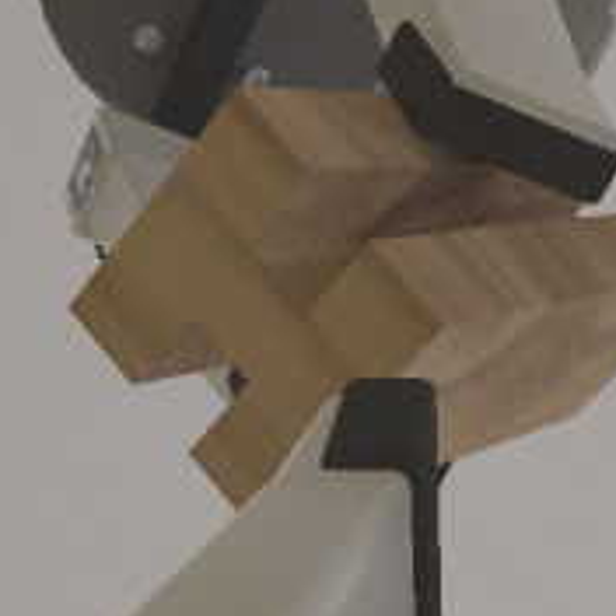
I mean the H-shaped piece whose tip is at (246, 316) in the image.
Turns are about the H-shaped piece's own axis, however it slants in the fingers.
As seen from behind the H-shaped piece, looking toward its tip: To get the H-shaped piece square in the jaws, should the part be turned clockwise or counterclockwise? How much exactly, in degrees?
clockwise, 14°
